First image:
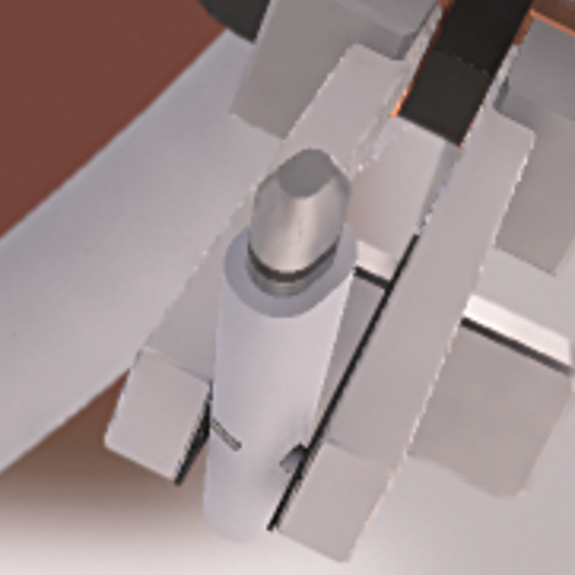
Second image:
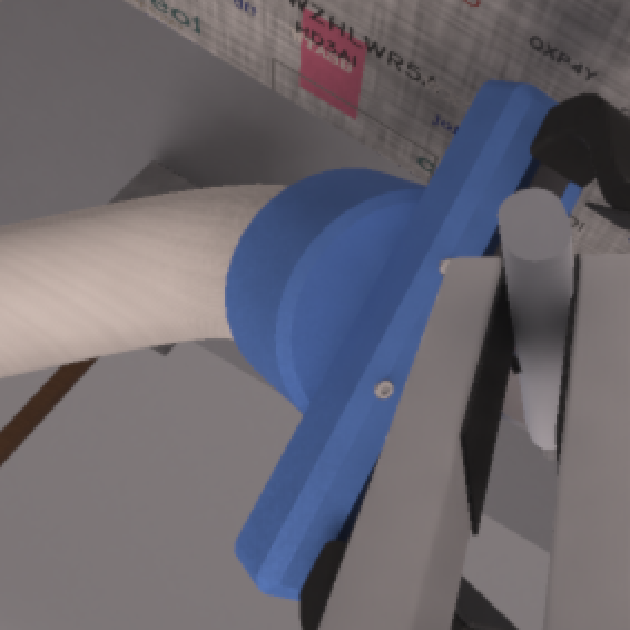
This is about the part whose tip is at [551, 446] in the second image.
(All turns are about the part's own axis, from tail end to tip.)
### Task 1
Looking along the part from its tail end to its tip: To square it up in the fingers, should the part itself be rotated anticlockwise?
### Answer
No

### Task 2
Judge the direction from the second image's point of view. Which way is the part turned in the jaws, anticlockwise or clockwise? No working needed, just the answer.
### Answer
Anticlockwise

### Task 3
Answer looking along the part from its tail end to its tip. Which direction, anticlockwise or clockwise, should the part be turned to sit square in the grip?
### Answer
Clockwise
